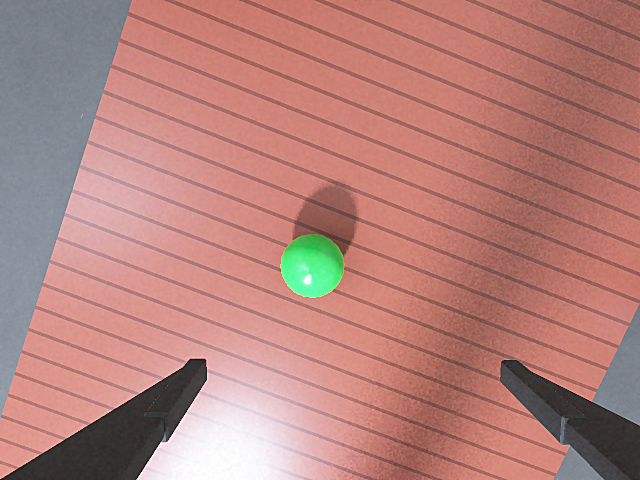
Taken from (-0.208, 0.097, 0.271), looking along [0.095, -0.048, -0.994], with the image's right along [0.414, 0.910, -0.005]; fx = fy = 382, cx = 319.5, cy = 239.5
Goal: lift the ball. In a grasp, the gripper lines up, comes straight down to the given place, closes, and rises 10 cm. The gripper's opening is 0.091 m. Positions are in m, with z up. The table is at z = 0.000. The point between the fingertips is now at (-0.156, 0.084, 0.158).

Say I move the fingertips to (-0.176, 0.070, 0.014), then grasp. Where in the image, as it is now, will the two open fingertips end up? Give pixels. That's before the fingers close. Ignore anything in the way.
(238, 258) and (371, 259)

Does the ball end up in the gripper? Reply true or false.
true

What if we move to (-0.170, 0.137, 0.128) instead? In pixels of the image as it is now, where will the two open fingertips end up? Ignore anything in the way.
(338, 247) and (579, 248)

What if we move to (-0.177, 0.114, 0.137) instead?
(273, 259) and (530, 260)
